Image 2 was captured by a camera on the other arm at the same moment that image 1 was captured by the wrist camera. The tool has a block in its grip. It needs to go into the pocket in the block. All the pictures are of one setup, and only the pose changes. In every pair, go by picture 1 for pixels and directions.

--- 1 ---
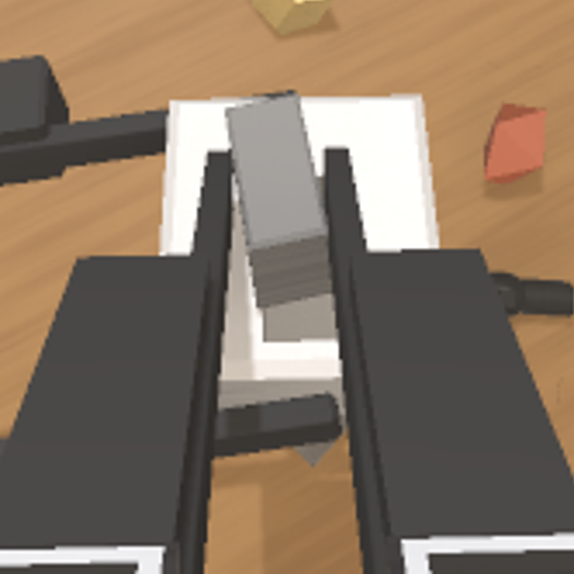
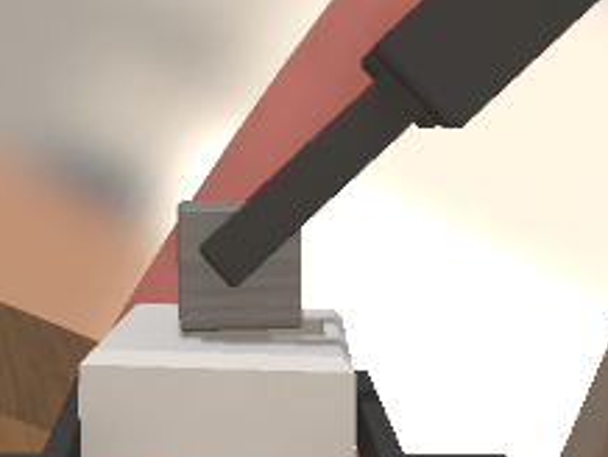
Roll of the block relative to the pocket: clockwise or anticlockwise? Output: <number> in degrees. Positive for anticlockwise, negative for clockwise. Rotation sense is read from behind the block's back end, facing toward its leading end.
+10
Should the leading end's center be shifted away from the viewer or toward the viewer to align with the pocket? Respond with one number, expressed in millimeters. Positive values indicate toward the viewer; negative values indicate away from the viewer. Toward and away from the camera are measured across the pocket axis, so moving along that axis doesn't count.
+3

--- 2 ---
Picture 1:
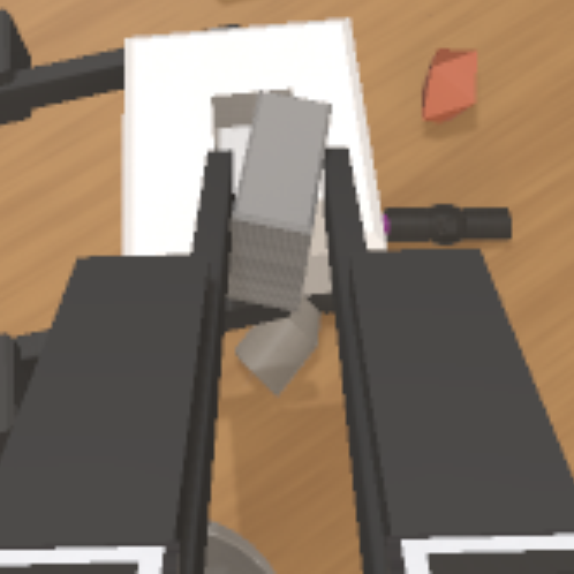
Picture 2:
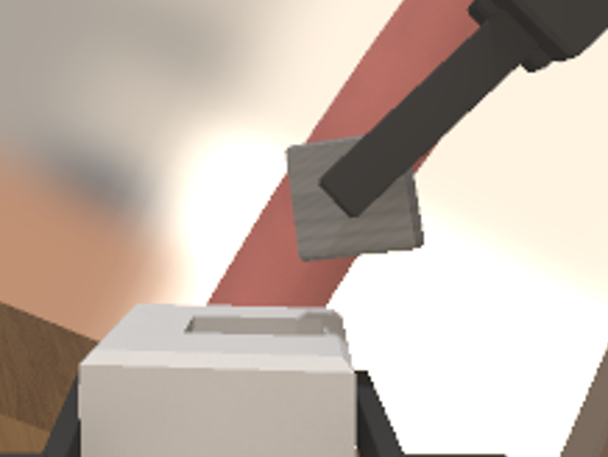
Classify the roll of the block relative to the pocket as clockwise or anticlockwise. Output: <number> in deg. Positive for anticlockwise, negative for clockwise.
-15
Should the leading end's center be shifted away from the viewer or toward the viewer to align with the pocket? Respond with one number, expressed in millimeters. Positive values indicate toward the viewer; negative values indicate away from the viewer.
-19

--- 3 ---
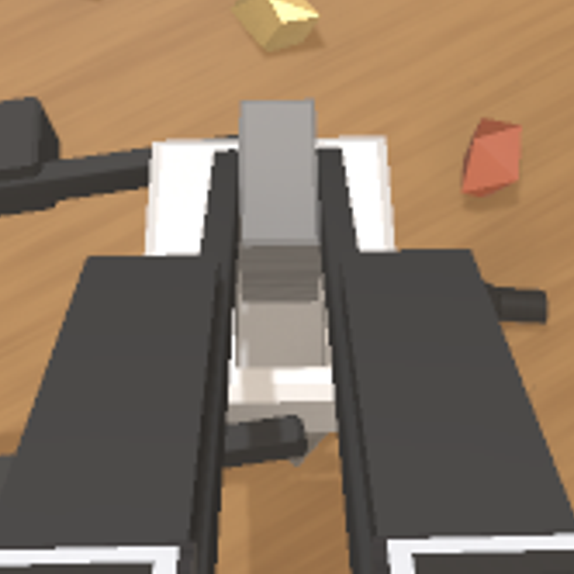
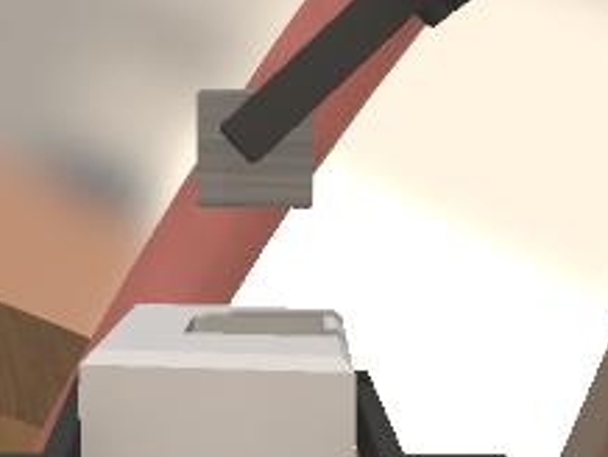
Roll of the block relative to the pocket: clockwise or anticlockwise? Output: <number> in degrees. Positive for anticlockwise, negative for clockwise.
0
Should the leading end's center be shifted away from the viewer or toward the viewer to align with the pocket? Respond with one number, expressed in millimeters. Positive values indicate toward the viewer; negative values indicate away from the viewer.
0

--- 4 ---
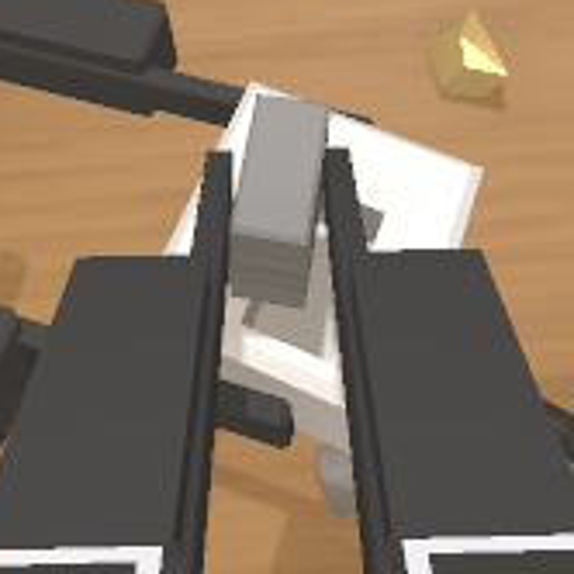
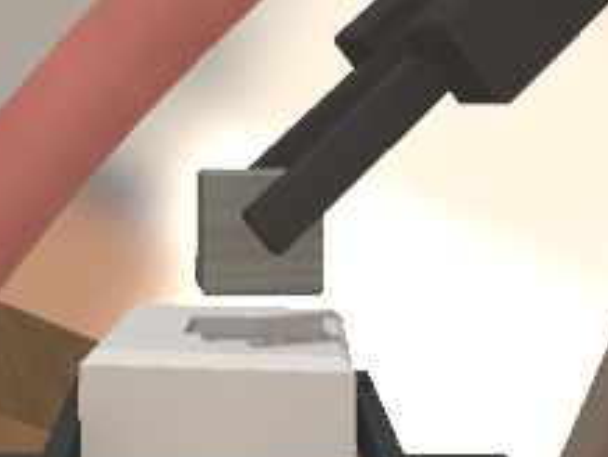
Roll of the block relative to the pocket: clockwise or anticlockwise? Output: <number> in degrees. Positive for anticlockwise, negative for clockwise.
+13
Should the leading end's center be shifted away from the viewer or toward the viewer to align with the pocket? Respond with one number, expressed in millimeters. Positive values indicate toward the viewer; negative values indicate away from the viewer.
+1
